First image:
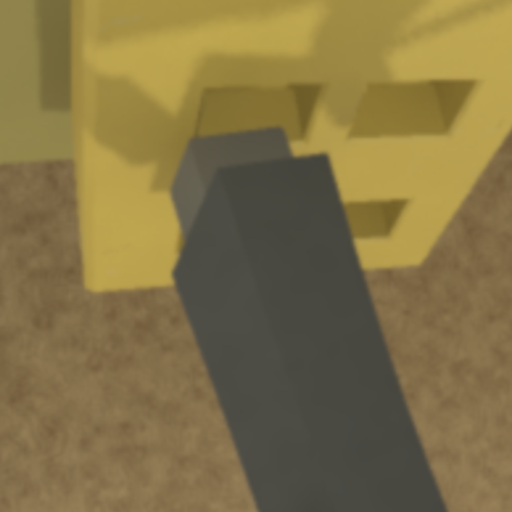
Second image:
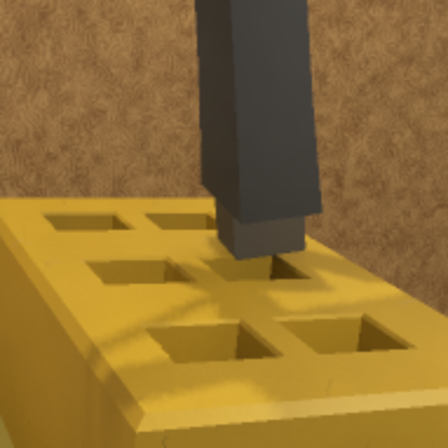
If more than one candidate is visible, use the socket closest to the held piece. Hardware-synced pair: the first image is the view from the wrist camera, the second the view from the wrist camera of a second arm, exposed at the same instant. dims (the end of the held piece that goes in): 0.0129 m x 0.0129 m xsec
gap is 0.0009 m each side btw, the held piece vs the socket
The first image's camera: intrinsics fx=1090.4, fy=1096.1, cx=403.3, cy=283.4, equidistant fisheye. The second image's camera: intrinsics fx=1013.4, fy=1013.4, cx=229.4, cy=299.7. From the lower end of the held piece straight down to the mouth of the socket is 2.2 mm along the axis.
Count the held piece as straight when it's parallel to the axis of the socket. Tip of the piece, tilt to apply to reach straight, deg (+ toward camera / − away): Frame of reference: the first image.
-2°
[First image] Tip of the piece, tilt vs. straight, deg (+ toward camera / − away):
2°
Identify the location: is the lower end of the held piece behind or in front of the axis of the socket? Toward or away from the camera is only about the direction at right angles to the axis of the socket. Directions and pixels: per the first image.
behind
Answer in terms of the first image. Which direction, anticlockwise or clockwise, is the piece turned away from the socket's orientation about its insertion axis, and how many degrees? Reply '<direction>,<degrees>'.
clockwise,7
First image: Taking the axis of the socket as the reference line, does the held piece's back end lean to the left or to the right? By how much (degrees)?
right, 9 degrees
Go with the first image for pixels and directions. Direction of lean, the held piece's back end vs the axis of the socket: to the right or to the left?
right
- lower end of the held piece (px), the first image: (224, 157)
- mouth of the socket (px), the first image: (257, 118)
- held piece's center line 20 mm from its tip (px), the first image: (269, 294)
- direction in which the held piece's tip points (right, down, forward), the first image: [-0.34, -0.89, 0.29]
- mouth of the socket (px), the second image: (251, 266)
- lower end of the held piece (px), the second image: (260, 245)
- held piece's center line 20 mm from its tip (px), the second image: (254, 136)
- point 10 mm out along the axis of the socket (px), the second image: (257, 211)
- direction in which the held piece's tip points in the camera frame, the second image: [0.06, 0.93, 0.36]
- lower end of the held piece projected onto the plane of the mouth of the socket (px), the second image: (259, 257)
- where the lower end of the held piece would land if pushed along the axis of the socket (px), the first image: (222, 142)
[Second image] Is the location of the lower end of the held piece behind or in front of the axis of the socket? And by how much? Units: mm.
behind, 7 mm
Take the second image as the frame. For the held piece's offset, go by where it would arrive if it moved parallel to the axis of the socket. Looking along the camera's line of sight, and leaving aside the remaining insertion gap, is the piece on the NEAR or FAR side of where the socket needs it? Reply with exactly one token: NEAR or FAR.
FAR
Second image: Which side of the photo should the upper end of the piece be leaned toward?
The right.
